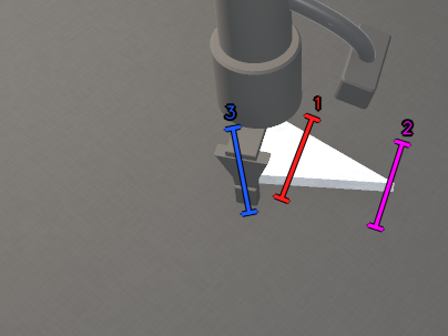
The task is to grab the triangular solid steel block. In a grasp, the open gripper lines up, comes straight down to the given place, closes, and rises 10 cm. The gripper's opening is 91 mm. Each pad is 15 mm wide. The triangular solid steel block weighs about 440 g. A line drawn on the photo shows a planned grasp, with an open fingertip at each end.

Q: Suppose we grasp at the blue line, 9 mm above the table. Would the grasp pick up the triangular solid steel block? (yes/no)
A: no
